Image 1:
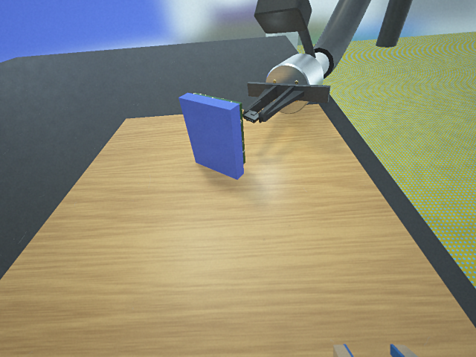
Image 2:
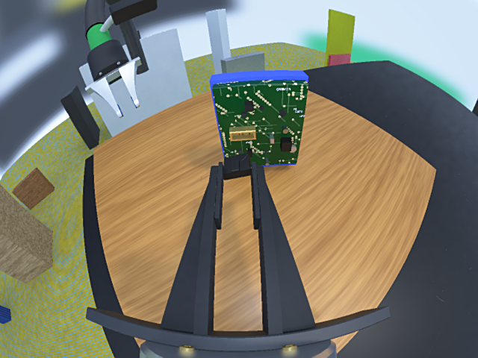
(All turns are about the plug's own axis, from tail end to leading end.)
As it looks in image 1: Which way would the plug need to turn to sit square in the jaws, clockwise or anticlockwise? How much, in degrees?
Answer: Anticlockwise, 16.2 deg
